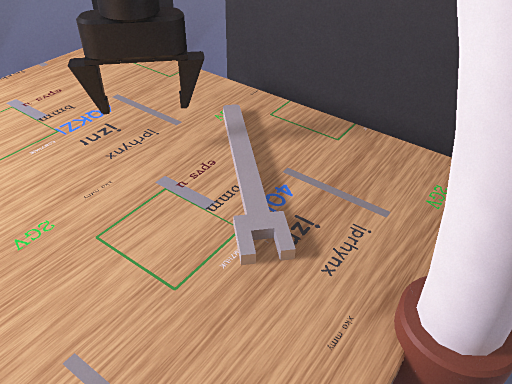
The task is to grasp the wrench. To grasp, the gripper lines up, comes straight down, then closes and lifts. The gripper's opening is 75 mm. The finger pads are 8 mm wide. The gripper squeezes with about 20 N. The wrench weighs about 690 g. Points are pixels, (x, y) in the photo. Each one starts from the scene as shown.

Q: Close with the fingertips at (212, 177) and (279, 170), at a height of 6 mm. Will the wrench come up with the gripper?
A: Yes.

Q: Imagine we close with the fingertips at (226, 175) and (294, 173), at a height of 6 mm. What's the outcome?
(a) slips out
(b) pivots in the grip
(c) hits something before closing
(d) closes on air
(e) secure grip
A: e

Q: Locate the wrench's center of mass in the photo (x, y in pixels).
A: (247, 174)
